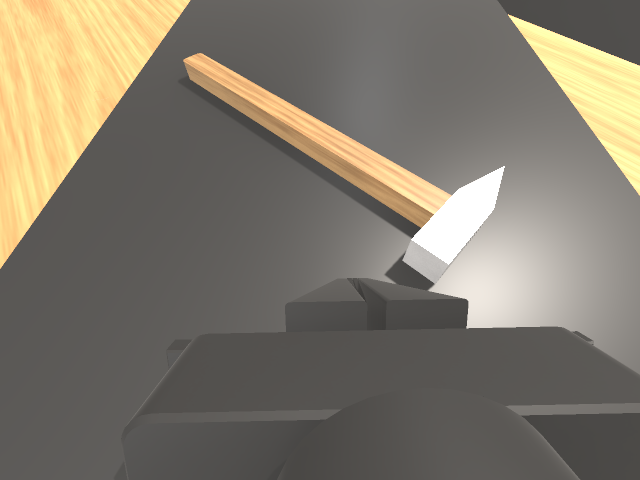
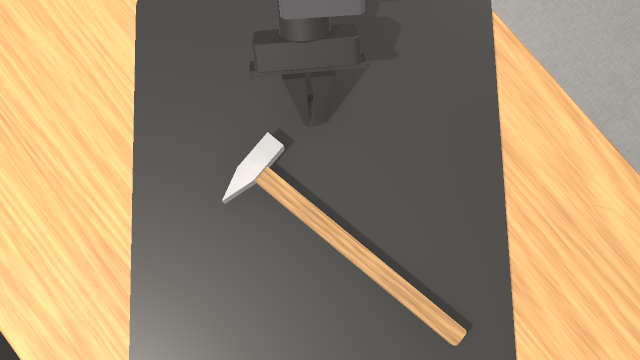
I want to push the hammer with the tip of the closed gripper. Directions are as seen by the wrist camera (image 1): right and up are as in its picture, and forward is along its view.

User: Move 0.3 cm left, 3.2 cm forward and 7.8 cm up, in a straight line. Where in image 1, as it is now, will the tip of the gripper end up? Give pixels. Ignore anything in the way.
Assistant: [341, 144]

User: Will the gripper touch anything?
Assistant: No

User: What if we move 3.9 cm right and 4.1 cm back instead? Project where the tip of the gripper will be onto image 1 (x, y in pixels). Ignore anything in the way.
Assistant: [483, 313]

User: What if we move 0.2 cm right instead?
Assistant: [357, 292]

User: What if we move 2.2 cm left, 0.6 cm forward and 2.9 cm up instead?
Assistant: [305, 229]

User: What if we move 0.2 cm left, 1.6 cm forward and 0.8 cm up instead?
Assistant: [344, 270]
